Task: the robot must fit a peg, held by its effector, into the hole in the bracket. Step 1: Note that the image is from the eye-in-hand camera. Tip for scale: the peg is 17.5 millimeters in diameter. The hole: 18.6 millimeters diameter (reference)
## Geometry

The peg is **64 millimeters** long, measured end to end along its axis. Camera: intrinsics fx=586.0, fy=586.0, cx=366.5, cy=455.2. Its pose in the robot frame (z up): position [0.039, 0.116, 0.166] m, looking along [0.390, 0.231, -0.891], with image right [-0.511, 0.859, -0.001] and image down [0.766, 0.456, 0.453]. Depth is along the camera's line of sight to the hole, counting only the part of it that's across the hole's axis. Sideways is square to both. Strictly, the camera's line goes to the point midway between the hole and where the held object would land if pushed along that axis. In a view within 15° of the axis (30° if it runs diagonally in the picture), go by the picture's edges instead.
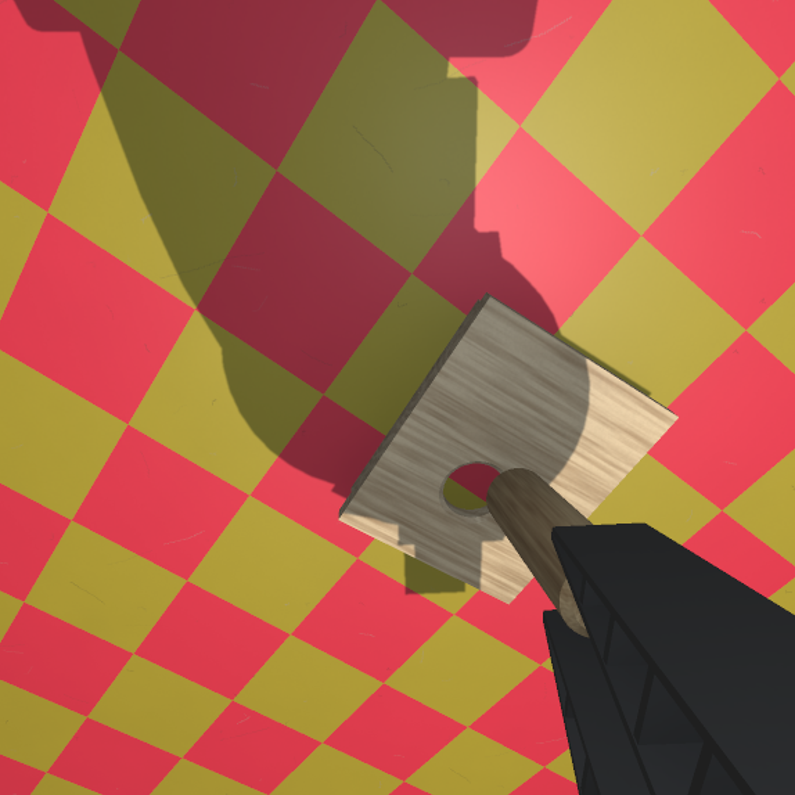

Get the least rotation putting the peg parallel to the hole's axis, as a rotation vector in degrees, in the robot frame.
[-5, 12, 0]

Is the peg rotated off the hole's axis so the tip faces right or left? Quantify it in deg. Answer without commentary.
left, 7 degrees

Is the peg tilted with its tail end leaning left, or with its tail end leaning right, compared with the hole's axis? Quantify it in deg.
right, 7 degrees

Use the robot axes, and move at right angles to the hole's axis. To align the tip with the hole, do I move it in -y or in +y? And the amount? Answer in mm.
-y, 8.9 mm

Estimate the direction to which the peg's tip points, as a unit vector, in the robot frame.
[0.20, 0.08, -0.98]

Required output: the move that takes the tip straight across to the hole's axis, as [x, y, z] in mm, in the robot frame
[6.5, -8.9, 0.0]

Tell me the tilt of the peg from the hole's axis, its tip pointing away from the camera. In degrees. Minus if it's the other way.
+11

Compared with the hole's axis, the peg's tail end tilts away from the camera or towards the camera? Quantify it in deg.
towards, 11 degrees

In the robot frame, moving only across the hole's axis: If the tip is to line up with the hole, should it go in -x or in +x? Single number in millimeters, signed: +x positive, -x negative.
+6.5

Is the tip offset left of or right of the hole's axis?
right

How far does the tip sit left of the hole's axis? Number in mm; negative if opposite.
-10.5
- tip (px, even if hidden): [514, 495]
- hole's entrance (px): [474, 493]
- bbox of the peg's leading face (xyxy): [491, 473, 537, 516]
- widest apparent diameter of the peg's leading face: 47 px
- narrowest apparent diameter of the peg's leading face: 43 px
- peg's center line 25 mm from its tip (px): [542, 526]
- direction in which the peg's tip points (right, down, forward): [-0.03, -0.25, 0.97]
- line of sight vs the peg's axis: 24 degrees
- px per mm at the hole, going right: 3.4
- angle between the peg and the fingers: 13 degrees
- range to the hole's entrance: 17.7 cm
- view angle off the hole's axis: 32 degrees
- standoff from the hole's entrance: 2.9 mm
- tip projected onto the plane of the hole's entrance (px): [512, 490]
